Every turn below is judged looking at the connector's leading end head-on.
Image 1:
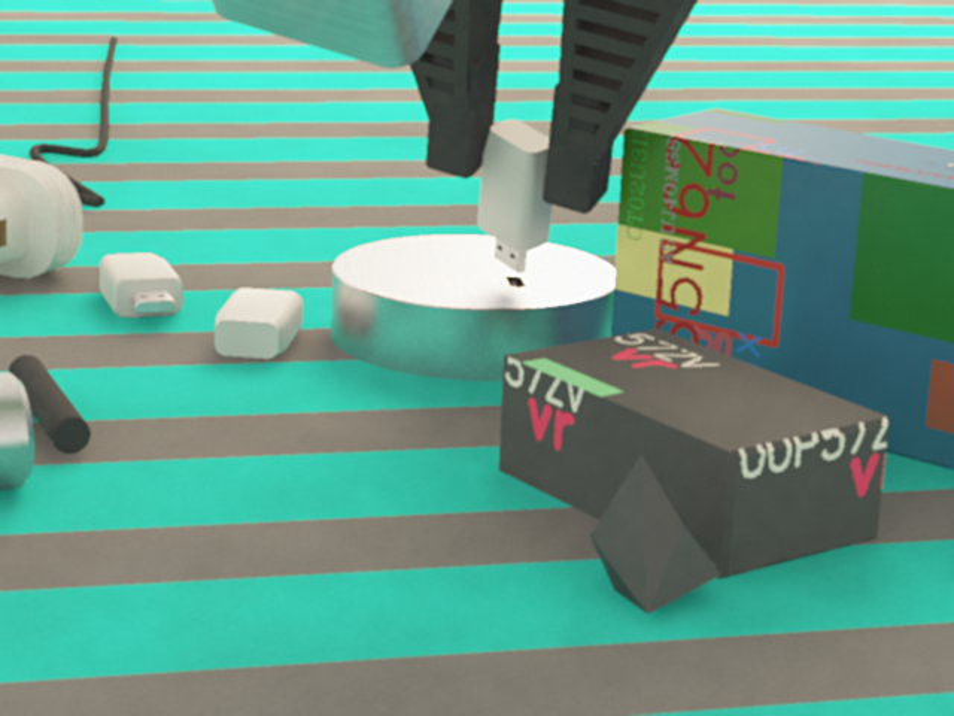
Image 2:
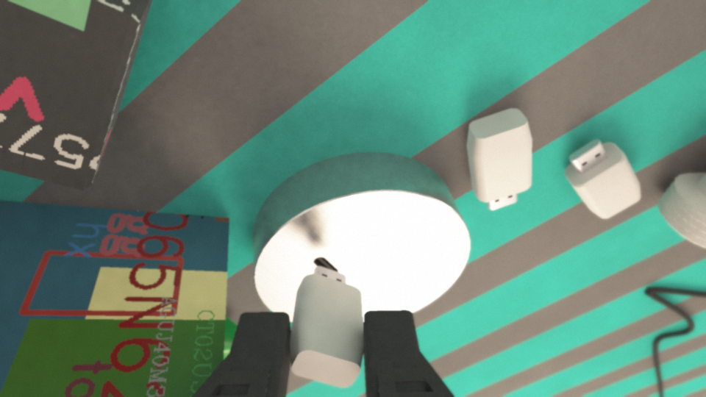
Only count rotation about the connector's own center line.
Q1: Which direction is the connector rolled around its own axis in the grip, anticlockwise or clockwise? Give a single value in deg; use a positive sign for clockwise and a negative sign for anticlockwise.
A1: -24
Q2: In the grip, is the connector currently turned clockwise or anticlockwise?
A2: anticlockwise
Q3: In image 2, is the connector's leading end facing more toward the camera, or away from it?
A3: away
